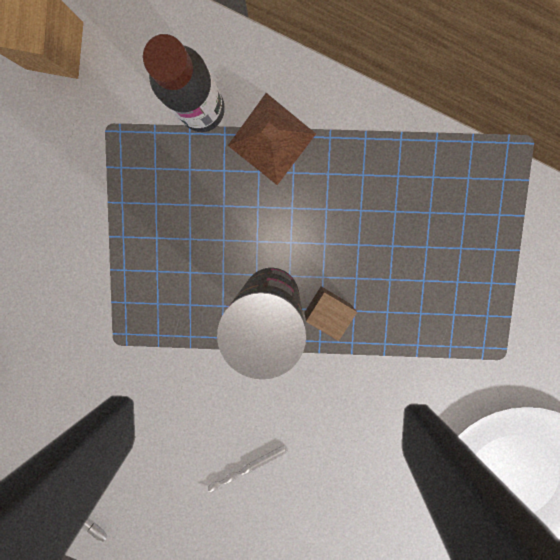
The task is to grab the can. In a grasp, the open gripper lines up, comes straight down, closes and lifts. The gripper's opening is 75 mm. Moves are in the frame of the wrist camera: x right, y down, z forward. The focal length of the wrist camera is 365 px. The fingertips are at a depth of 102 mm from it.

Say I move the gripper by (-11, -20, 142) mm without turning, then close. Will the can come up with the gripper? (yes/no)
yes
